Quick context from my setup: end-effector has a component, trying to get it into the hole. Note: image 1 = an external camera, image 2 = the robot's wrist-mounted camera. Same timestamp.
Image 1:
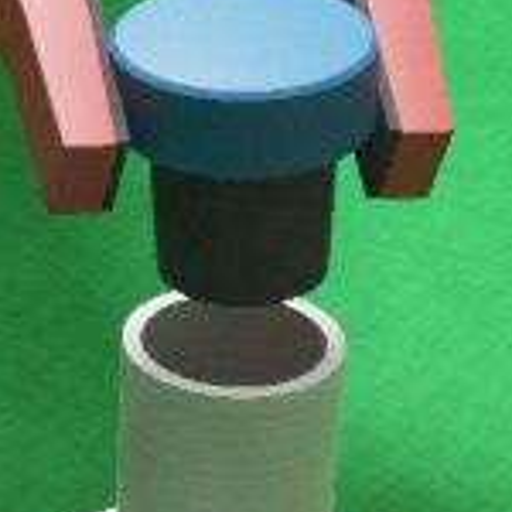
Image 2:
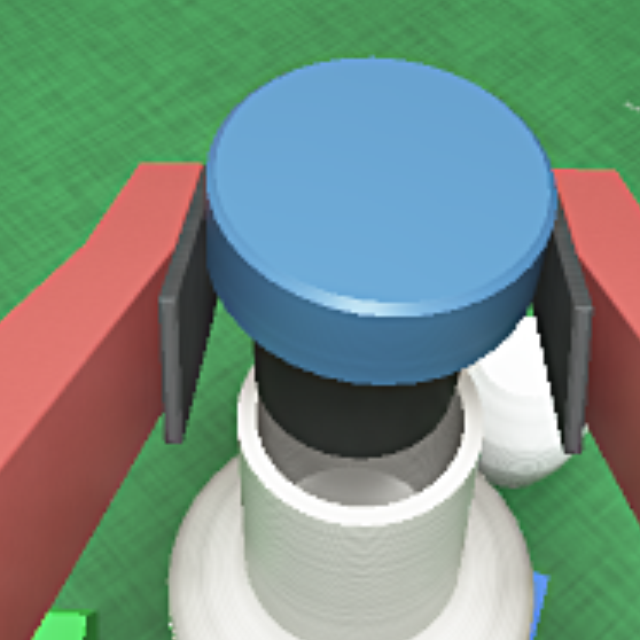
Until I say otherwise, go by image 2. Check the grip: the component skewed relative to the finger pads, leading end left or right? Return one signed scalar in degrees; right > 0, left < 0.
-5
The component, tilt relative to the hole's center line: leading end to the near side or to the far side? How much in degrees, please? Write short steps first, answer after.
Leading end at [354, 372]
30 mm back along its center line: [375, 219]
If it were straight, that would be at [361, 220]
The difference has a component of 2.5 px to the far side
At about 6.63 px/mm, that's 2.5 / 6.63 = 0.4 mm
Its back end leans asin(0.4 / 30) = 1° that way, so its leading end points to the near side
Answer: near side, 1°
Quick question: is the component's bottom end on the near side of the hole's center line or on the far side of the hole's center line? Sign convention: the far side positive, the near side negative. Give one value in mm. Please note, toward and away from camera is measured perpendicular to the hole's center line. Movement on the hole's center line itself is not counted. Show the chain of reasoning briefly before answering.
Image 2: leading end at [354, 372], hole at [360, 414]
Image 1: leading end at [242, 263], hole at [233, 339]
Let g be the gap along the axis, d the offset away from image 2's camera, and s the offset to the right in image 2
s ≈ -1.1 mm
In image 2 it looks 5.3 mm out along the axis: 0.55 g + 0.84 d = 5.3
In image 1 it looks 11.4 mm out along the axis: 0.87 g - 0.48 d - 0.12 s = 11.4
Solving: g = 12.1 mm, d = -1.6 mm
Answer: -1.6
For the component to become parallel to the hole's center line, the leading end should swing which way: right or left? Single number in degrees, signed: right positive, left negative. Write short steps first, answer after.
Leading end at [354, 372]
30 mm back along its center line: [375, 219]
If it were straight, that would be at [361, 220]
The difference has a component of 13.8 px right
At about 8.78 px/mm, that's 13.8 / 8.78 = 1.6 mm
Its back end leans asin(1.6 / 30) = 3° that way, so its leading end points left
Answer: 3
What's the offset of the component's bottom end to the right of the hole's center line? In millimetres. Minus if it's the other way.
-1.1
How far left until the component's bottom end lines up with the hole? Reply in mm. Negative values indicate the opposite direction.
-1.1
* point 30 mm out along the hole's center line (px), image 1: [244, 162]
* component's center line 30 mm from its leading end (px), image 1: [243, 84]
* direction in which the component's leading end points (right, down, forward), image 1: [0.02, 0.88, 0.47]
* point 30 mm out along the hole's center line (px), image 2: [368, 277]
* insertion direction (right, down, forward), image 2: [0.00, 0.67, 0.74]
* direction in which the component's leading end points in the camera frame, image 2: [-0.05, 0.68, 0.73]
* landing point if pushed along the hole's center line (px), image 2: [351, 423]
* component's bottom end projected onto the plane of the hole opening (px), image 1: [238, 334]
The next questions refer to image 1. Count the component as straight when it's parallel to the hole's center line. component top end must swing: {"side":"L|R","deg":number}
{"side":"R","deg":3}
